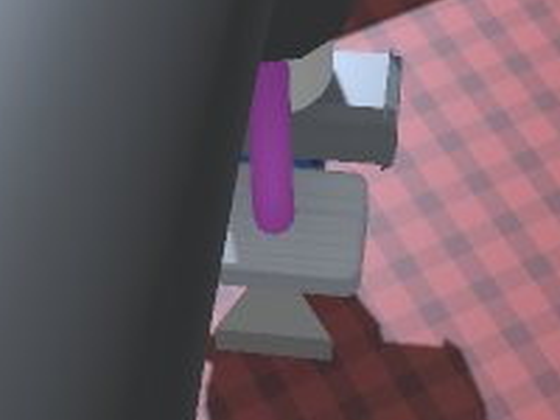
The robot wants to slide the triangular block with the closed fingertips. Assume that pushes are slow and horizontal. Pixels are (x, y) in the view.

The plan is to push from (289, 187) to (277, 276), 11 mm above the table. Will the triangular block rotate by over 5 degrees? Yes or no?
No
